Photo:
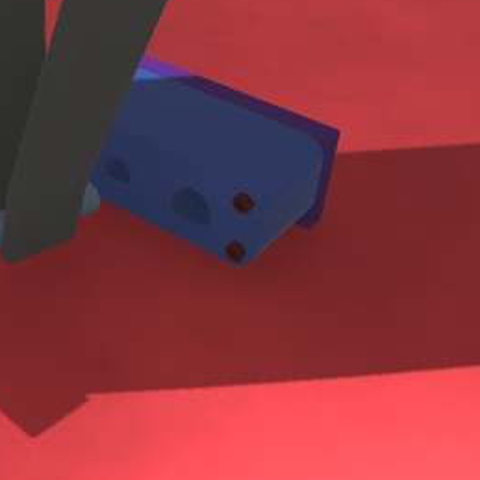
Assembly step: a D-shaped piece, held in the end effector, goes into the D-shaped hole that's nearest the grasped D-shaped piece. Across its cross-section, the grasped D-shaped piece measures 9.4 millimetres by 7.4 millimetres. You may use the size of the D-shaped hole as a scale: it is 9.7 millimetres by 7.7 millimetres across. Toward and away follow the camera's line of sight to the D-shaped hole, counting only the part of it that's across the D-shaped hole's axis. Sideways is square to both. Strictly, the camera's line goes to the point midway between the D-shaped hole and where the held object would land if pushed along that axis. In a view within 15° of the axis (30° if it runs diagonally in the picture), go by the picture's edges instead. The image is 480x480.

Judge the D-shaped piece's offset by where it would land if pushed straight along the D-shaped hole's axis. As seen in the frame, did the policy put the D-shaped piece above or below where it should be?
Below

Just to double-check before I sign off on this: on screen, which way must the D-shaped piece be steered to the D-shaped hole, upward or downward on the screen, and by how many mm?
Upward, 1 mm

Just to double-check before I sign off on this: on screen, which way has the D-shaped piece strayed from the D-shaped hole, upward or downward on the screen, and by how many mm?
Downward, 1 mm

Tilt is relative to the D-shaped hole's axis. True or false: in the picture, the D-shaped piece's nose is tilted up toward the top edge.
False

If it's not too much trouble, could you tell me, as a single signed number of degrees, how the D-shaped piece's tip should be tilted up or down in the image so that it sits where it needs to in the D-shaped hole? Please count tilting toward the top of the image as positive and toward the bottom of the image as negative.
+11°

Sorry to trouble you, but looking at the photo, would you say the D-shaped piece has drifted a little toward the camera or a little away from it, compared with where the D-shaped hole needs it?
away

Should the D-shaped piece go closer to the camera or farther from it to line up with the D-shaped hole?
Closer
